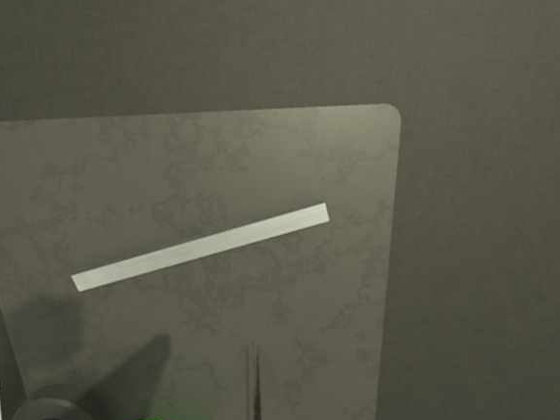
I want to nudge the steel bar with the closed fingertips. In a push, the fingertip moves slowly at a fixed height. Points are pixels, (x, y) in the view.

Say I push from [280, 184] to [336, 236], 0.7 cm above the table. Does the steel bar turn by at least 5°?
Yes.
